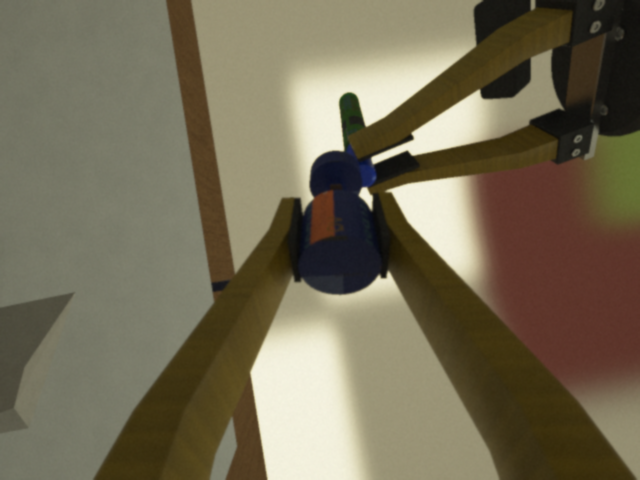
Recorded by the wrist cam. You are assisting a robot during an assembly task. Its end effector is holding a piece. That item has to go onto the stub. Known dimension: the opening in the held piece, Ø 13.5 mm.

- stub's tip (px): [363, 178]
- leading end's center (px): [335, 173]
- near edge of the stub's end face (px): [362, 170]
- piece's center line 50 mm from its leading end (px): [338, 238]
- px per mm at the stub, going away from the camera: 1.8
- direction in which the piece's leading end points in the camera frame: [0.01, -0.64, 0.77]
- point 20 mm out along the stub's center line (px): [367, 200]
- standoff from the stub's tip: 2.1 mm
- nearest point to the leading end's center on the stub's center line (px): [363, 180]
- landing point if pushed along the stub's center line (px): [335, 171]
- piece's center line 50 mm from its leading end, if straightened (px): [338, 238]
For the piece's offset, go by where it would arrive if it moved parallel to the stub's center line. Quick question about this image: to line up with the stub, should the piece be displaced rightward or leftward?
It should be displaced rightward.
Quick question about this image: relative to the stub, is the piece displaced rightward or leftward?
It's displaced leftward.
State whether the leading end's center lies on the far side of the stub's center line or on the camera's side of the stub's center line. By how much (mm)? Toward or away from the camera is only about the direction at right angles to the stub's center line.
camera's side, 6.1 mm
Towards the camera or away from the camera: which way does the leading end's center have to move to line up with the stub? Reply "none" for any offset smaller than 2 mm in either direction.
away
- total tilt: 0°
